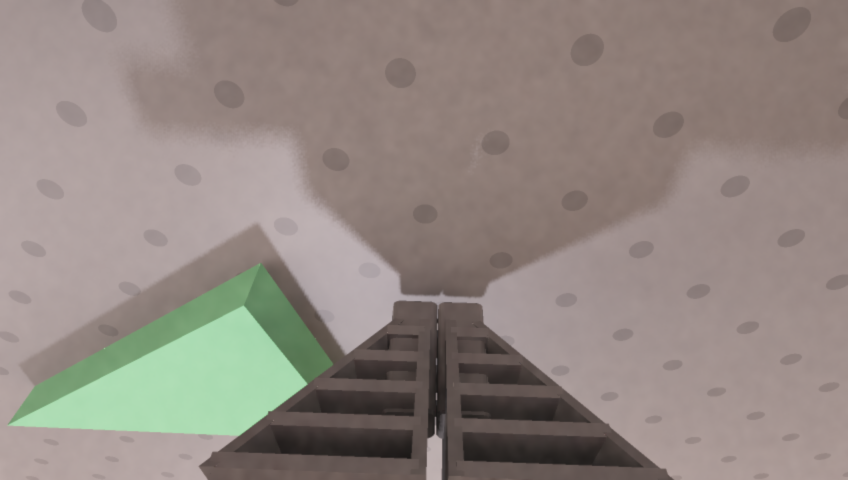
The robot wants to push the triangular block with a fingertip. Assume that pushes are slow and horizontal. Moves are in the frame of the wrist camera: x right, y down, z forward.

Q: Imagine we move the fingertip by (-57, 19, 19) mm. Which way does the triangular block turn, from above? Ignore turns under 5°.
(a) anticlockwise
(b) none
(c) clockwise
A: b
